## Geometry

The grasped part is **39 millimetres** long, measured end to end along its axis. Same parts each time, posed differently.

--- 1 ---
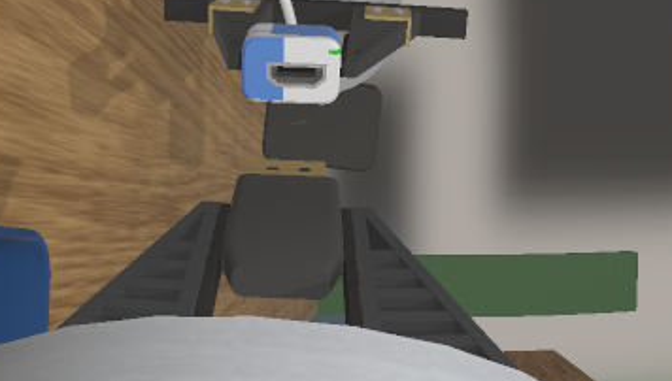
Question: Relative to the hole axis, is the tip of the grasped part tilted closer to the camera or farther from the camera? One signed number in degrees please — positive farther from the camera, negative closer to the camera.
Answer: 0
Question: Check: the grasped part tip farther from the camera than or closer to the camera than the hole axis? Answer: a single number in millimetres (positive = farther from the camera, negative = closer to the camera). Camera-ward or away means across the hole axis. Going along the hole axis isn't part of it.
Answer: 0.0
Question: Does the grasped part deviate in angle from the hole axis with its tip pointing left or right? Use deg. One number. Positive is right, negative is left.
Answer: 0
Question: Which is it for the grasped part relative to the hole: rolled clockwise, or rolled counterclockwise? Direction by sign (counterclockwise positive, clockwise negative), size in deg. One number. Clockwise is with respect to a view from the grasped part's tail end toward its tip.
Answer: 0
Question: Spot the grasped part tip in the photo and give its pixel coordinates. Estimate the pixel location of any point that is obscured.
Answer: [289, 169]

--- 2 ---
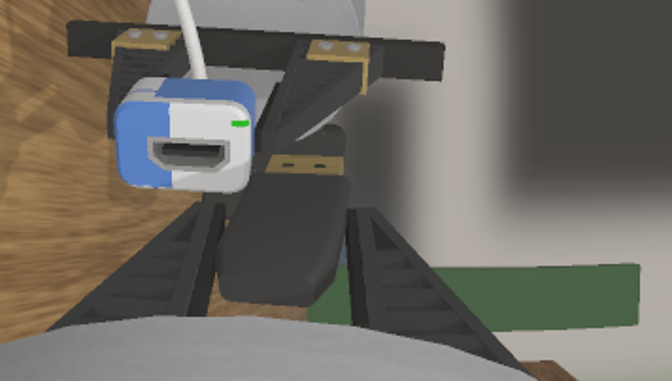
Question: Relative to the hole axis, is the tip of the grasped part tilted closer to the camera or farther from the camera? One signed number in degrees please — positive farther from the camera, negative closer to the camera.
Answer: -6
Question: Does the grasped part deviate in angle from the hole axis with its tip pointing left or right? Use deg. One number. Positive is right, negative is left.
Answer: 8
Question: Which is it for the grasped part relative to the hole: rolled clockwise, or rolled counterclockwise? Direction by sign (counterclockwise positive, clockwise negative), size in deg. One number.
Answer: 5
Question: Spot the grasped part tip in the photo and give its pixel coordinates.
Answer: [308, 165]

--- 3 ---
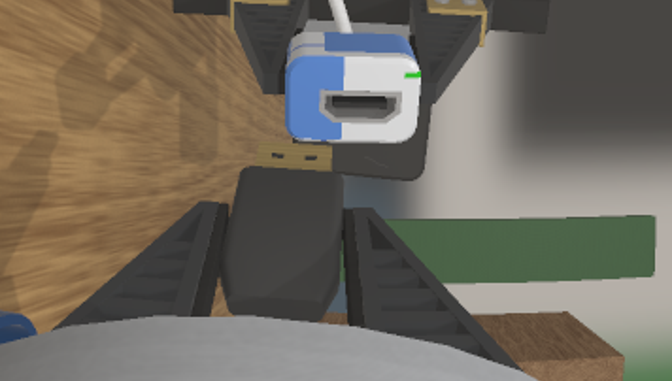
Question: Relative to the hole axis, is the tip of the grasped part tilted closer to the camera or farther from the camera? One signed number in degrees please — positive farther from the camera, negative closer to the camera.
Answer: -10
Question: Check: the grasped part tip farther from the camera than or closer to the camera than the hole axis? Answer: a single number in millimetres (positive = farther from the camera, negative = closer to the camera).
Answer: 4.4
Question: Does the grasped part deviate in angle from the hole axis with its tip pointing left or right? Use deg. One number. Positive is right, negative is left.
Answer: 4
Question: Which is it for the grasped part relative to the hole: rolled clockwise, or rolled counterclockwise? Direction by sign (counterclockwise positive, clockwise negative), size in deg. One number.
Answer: -1
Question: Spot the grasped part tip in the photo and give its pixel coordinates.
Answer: [295, 152]

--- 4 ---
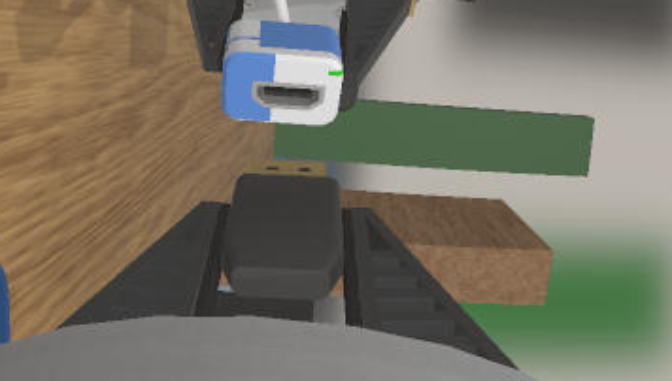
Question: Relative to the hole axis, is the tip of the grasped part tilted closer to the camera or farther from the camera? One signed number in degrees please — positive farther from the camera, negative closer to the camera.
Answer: 15
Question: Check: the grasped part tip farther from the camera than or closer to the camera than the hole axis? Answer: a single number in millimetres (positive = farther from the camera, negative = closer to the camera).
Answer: -1.8
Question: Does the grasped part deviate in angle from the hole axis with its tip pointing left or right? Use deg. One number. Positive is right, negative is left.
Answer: 2
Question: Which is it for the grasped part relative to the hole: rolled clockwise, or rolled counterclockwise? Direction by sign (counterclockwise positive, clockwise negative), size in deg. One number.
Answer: 4
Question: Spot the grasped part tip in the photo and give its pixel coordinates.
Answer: [289, 169]

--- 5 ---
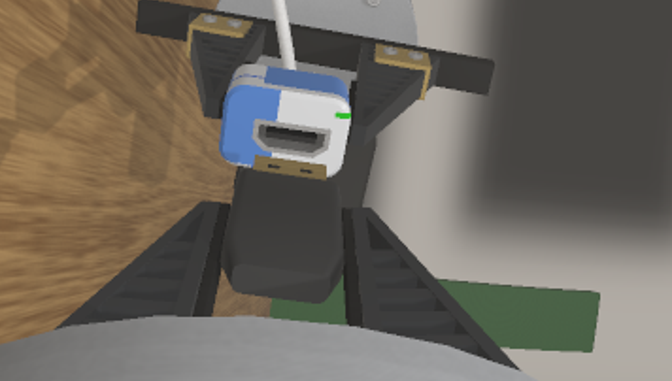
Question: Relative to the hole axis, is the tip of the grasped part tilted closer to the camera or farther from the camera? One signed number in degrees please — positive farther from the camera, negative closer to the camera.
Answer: 0
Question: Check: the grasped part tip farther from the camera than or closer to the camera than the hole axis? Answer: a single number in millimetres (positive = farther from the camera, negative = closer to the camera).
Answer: -0.1
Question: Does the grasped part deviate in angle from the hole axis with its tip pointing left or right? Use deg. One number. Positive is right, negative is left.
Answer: 0
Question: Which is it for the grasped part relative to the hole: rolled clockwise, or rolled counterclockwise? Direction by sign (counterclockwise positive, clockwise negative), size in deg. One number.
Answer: 0
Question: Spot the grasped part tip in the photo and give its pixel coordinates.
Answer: [289, 169]
